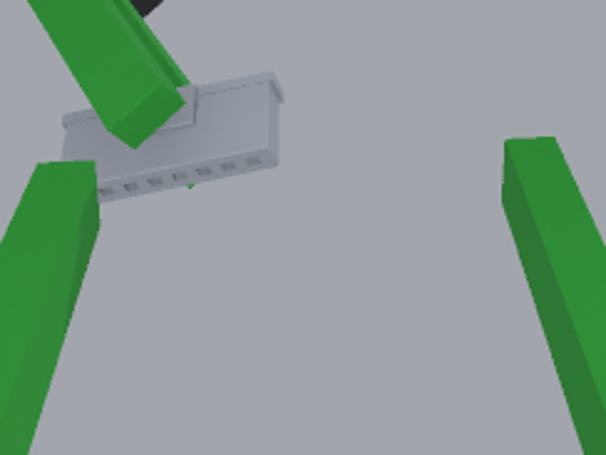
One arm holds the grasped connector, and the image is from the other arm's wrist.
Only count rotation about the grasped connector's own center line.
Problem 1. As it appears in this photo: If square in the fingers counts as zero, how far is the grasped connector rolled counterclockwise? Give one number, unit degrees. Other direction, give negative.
-11
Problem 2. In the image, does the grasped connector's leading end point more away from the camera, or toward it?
Toward
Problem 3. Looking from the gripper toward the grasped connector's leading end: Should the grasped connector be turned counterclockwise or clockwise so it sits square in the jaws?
Clockwise
